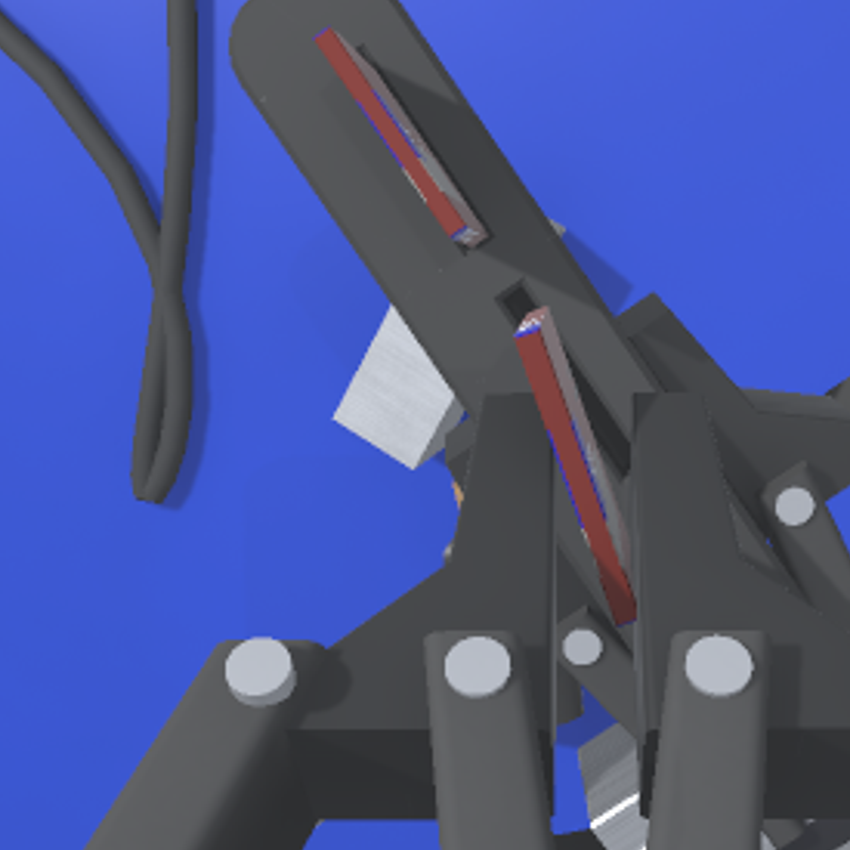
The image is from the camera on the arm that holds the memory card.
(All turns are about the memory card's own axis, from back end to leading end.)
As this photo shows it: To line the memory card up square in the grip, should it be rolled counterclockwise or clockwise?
clockwise

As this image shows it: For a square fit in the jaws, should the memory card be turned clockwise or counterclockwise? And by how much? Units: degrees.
19 degrees clockwise

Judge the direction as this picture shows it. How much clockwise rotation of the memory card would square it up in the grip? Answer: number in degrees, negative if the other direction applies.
19

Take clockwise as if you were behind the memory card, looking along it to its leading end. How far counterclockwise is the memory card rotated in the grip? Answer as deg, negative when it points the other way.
19
